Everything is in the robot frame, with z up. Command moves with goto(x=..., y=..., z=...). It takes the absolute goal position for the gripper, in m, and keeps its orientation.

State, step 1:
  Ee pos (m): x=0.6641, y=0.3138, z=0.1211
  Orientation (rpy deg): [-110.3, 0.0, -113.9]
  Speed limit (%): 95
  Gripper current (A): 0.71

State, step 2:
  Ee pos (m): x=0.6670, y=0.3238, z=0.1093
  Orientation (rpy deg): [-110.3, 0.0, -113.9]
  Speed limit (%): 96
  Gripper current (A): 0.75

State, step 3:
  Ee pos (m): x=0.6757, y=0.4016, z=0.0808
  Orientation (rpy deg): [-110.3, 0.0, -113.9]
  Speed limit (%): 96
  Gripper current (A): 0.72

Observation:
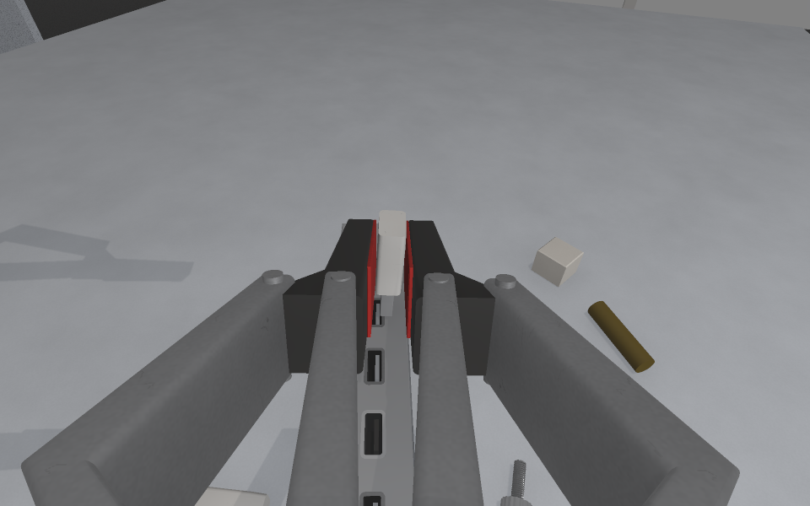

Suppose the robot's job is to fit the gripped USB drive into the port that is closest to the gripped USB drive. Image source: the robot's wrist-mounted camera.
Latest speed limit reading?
96%

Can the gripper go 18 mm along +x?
goto(x=0.6937, y=0.4016, z=0.0808)

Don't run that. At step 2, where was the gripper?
x=0.6670, y=0.3238, z=0.1093
